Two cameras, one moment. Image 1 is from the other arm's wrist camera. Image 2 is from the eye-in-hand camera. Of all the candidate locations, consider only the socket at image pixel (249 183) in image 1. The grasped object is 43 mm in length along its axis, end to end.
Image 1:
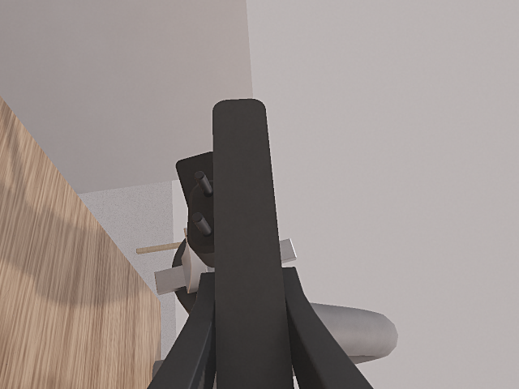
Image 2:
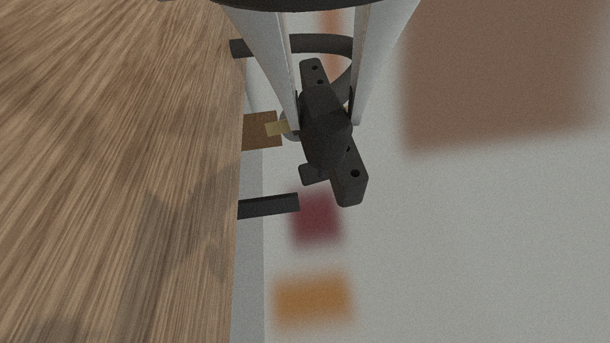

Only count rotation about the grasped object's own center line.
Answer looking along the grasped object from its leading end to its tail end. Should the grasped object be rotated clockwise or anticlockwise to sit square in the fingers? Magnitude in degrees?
Anticlockwise, 13.6°
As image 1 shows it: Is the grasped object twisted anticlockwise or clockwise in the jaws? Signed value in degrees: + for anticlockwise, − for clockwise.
-13.6
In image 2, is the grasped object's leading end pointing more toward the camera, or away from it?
Away
